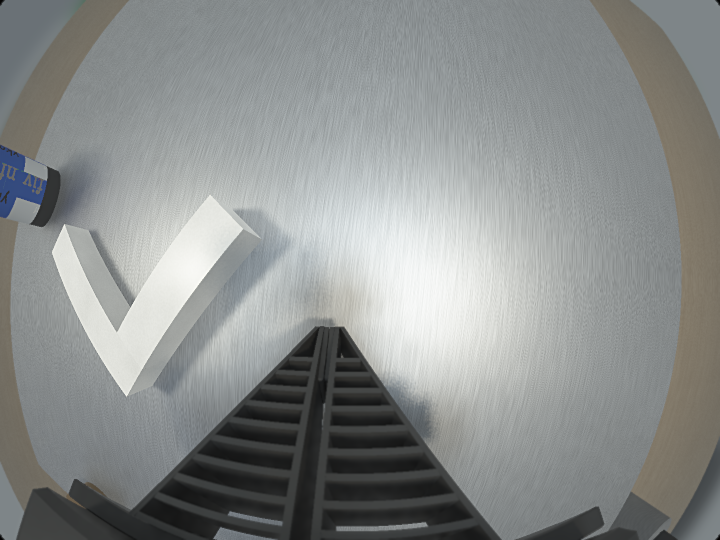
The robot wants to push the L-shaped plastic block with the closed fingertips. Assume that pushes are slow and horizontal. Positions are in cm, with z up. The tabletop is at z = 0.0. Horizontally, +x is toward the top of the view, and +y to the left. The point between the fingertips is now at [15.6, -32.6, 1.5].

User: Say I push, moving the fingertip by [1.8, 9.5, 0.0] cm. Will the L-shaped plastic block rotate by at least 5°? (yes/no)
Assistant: yes
